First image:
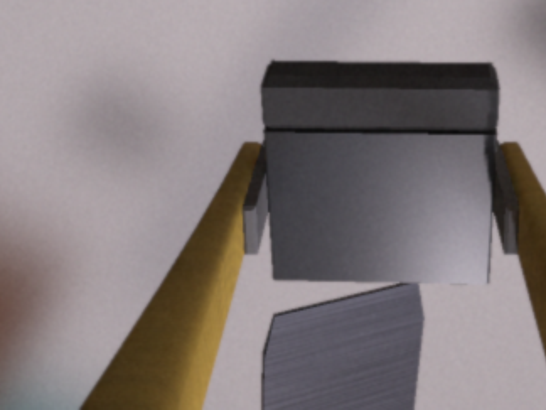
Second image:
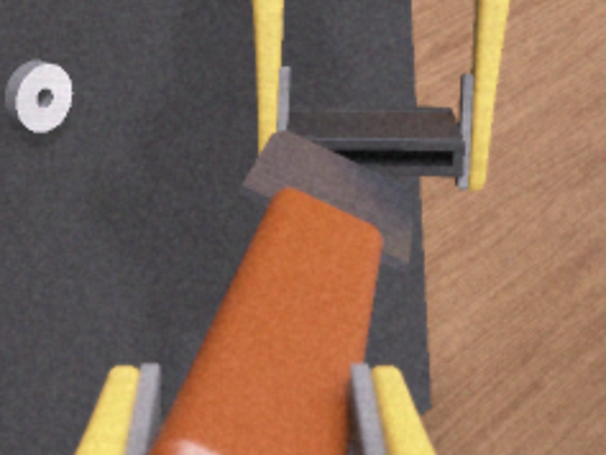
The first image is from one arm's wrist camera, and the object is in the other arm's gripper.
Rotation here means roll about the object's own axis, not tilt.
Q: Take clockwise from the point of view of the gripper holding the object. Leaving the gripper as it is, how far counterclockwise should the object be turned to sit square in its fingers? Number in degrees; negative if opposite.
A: 24
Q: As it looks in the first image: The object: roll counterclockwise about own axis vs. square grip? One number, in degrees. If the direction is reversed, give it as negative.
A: 24
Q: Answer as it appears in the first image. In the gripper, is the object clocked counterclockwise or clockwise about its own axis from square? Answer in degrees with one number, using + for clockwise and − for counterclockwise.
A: -24
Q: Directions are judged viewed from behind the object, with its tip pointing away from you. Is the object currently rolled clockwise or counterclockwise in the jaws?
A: Clockwise
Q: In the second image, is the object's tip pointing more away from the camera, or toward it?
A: Away
